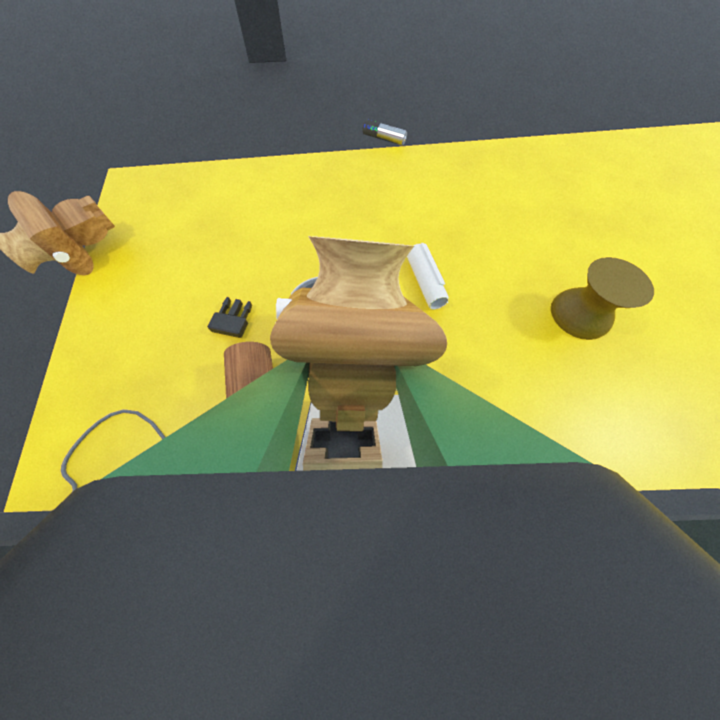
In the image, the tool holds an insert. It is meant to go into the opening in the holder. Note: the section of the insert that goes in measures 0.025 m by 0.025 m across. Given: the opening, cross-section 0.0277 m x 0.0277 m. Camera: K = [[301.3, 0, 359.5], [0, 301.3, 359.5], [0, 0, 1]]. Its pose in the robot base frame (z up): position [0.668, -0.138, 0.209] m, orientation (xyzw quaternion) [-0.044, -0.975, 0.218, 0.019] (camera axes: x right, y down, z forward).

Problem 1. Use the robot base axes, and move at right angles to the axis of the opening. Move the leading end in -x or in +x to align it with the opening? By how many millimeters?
2 mm +x

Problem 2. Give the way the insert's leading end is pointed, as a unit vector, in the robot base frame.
[0.14, 0.66, -0.74]

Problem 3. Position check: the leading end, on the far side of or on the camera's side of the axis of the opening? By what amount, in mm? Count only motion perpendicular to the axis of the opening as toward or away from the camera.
3 mm to the camera's side

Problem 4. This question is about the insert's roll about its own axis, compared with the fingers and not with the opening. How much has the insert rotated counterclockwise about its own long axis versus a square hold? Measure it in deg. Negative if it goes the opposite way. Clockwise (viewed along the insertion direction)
+5

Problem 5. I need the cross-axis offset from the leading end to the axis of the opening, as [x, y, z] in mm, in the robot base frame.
[2.2, -2.2, -1.9]

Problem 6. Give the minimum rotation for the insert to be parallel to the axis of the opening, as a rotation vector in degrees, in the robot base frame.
[0, 4, 4]

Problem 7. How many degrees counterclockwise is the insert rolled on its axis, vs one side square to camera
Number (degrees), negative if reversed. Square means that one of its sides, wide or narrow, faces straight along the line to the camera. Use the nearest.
+7

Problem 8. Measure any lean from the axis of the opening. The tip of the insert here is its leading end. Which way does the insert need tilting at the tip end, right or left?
Right

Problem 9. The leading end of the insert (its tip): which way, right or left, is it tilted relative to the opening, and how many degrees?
Left, 5°

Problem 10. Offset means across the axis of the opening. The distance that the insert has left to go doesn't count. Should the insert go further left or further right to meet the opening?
left

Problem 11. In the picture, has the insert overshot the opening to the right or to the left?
It has overshot to the right.

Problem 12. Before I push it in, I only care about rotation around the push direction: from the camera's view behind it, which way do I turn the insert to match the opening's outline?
Clockwise

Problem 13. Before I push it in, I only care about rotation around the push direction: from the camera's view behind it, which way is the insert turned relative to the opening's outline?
Counterclockwise
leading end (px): (347, 414)
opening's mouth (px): (343, 436)
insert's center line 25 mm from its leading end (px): (351, 363)
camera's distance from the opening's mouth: 14.7 cm
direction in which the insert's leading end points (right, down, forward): [-0.09, 0.92, 0.38]
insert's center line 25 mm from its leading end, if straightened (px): (346, 363)
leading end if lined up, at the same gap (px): (342, 411)
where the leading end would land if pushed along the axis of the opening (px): (348, 440)
